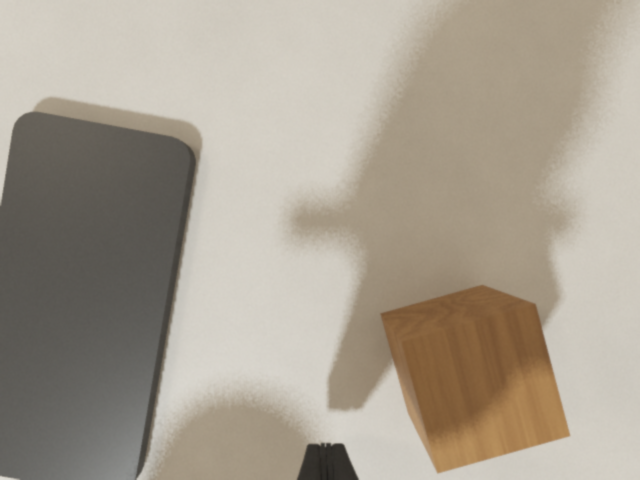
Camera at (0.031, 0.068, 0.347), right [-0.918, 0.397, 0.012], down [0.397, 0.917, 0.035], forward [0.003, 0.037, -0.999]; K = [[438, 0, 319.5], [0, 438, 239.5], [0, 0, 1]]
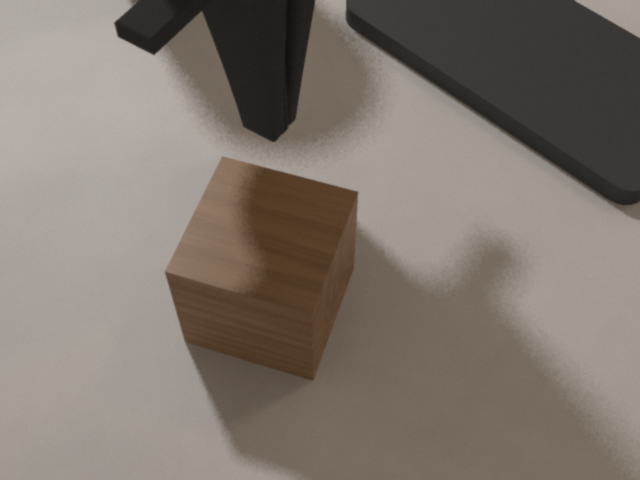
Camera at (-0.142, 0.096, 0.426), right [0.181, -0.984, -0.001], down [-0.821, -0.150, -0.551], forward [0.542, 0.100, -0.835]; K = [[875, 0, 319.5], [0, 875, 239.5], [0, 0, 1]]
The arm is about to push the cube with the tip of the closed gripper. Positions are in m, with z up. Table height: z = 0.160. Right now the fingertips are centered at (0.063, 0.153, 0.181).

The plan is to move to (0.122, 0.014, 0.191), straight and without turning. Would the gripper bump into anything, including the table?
No
